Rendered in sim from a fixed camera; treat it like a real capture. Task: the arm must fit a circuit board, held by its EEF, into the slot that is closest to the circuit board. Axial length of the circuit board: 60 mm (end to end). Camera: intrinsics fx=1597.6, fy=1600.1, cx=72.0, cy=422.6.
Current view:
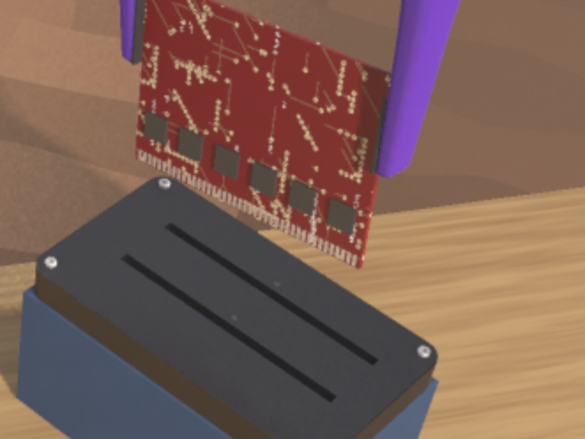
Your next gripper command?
Tilt the circuit board's tail end 4° to the right and 10° toward the viewer, pivoting on its leading end. Shift the circuit board 1.5 mm to the right. Then guide it straight in.
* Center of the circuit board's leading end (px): (243, 210)
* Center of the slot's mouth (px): (225, 325)
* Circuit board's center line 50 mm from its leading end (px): (261, 56)
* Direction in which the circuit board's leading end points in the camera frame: [-0.04, 0.78, 0.63]
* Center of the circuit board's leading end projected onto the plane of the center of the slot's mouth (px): (220, 323)
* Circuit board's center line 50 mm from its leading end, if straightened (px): (270, 74)
